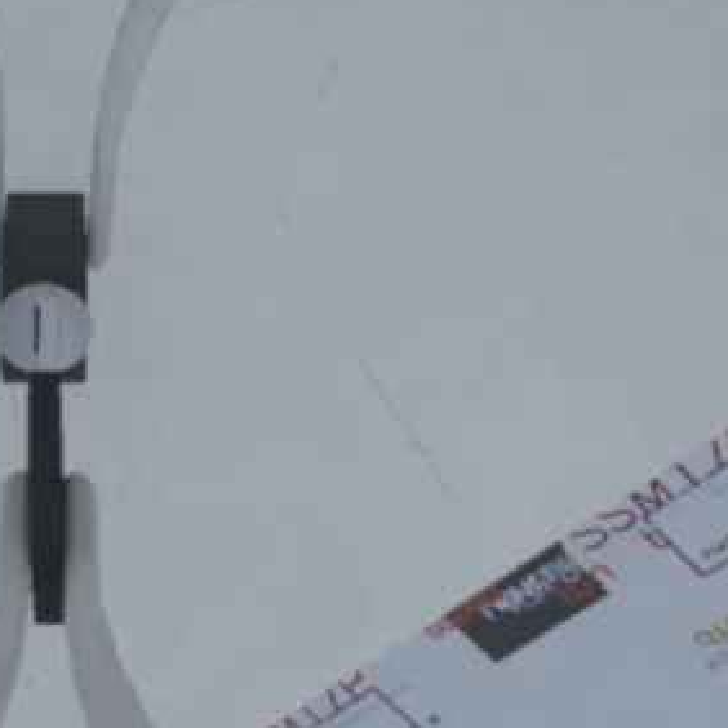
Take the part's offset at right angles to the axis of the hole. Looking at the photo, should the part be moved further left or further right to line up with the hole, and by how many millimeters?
Further left, 0.7 mm

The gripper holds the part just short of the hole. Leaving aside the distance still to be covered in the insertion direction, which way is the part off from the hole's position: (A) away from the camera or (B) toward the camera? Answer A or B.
B

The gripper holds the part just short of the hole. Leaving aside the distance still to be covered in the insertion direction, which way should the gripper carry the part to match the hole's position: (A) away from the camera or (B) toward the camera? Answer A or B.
A

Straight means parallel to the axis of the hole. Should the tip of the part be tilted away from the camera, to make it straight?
Yes
